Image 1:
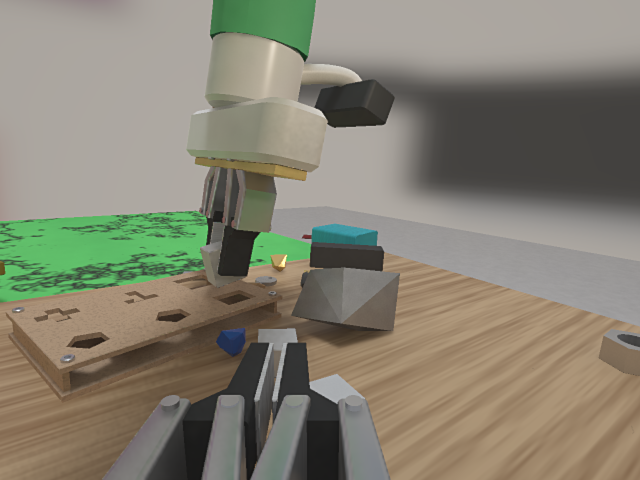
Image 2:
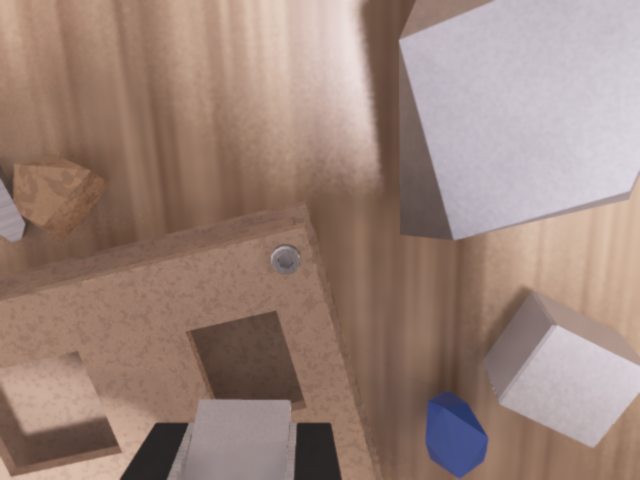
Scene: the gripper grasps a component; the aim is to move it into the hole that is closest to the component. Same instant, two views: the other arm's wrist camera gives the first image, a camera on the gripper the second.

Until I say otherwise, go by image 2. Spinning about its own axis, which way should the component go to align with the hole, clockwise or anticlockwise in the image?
It should go anticlockwise.
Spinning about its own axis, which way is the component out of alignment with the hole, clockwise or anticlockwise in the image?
It's out clockwise.
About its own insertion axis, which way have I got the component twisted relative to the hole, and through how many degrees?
Clockwise, through 15 degrees.
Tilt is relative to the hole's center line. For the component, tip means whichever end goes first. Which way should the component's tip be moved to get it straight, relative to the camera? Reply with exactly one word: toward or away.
away
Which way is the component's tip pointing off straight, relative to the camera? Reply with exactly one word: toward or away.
toward
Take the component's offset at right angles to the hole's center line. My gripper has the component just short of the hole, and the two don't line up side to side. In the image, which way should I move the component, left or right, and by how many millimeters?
Left, 3 mm
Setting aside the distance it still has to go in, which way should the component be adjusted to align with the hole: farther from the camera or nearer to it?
Nearer
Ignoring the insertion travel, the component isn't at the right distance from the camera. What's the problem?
It's too far from the camera.
